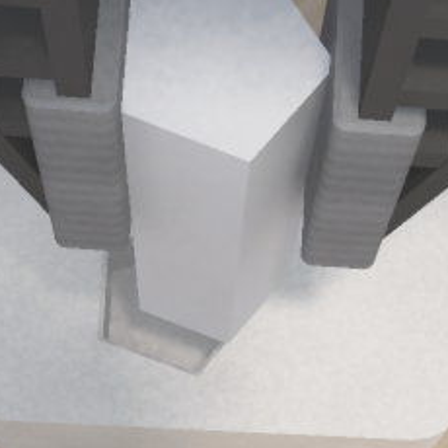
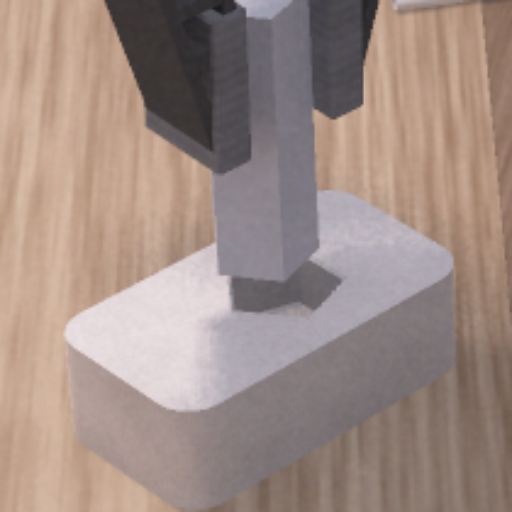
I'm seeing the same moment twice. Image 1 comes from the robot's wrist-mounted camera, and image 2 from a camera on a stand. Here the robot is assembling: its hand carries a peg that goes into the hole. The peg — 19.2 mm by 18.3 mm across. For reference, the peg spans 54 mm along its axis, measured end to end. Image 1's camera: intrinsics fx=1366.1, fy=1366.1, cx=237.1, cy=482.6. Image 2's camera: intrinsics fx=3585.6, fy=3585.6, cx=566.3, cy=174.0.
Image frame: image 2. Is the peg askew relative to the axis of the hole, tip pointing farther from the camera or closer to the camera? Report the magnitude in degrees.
0.0°

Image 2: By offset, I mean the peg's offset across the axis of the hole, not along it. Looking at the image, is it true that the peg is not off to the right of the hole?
Yes

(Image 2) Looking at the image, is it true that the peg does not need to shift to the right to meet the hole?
No

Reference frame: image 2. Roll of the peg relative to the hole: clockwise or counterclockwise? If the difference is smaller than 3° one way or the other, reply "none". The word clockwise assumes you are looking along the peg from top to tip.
none

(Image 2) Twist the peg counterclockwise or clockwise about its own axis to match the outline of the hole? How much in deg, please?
Counterclockwise, 1.2°

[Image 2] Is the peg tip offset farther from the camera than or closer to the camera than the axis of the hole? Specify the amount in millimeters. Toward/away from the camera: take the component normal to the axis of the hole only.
Closer, 2.9 mm

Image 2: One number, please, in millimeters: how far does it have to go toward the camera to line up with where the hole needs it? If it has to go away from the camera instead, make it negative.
-2.9 mm
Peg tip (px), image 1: (208,268)
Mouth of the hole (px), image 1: (173,291)
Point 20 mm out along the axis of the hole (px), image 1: (173,236)
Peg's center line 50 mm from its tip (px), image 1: (219,78)
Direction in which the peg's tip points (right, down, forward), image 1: [-0.04, 0.19, 0.98]
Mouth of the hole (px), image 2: (282,283)
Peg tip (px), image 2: (262,252)
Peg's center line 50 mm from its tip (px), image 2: (250,11)
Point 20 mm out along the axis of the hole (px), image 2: (278,191)
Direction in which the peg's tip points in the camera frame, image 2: [0.00, 0.83, 0.55]
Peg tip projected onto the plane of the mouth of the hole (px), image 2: (264,293)
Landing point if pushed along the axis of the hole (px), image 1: (206,292)
